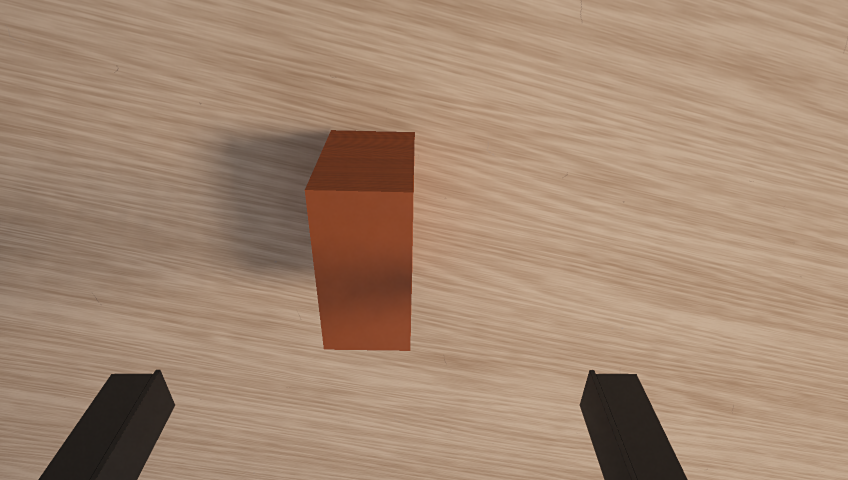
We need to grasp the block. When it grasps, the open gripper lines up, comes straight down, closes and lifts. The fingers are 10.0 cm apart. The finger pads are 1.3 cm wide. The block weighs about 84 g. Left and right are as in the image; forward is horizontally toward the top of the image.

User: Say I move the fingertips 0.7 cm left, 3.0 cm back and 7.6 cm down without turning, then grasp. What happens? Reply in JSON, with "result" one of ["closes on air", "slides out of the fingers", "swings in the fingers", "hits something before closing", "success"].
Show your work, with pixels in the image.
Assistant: Open fingertips: (253, 286) and (499, 286)
Their height above the table: 1.6 cm
Way in: clear.
The fingers overlap it by 3.2 cm from their tips.
Width at the pads: 3.0 cm
Once gripped, the pads press on it head-on.
Weight: about 84 g
Center of mass: (370, 238), 2.9 cm horizontally from the middle of where it's gripped
The pads can hold that.
Answer: {"result": "success"}
